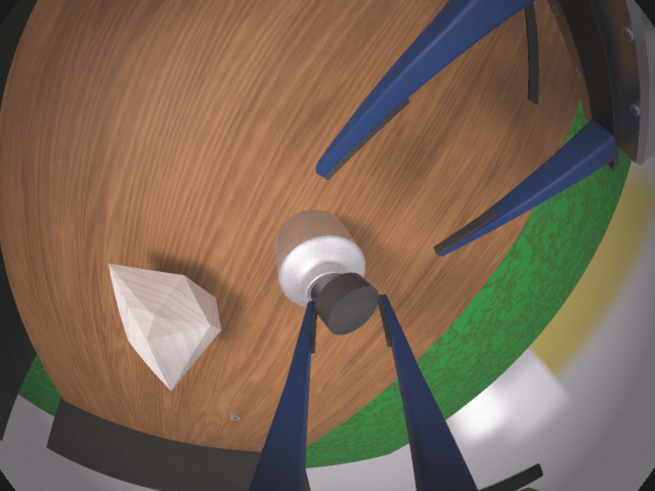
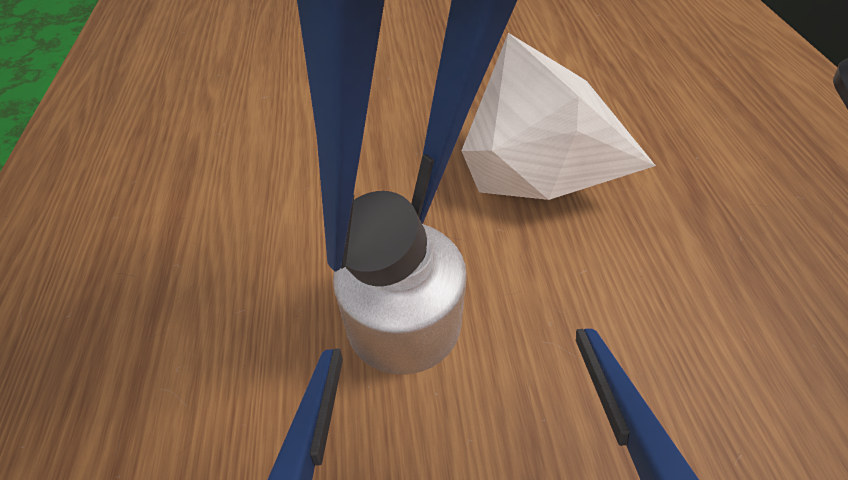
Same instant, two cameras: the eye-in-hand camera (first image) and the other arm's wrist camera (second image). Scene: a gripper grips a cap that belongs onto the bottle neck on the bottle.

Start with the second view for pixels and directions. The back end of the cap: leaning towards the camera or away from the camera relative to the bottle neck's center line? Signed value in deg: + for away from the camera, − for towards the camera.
-8
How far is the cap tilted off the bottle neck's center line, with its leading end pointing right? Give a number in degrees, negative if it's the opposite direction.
15
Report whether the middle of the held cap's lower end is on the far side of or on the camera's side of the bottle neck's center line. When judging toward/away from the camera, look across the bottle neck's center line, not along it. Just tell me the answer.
camera's side
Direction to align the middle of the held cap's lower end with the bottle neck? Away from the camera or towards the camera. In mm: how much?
away, 2 mm
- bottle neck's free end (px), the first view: (330, 292)
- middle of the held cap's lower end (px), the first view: (340, 297)
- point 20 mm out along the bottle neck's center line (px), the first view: (338, 314)
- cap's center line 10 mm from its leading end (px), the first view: (350, 306)
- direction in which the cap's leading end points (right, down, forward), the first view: [-0.50, -0.45, 0.74]
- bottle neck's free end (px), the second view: (397, 248)
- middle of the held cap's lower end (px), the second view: (385, 246)
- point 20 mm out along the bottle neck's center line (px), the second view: (395, 218)
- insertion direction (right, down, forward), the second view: [0.02, 0.61, 0.79]
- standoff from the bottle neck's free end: 5 mm
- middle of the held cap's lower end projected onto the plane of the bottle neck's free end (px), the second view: (386, 253)
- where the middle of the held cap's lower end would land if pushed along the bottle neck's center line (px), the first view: (338, 291)
